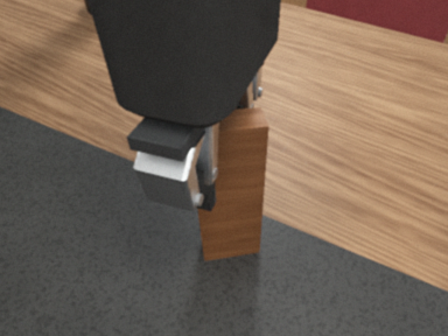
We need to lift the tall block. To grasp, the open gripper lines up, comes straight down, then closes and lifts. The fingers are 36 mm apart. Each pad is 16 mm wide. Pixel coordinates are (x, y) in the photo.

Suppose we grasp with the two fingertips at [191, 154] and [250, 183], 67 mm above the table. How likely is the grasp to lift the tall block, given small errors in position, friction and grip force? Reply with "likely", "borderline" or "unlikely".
borderline
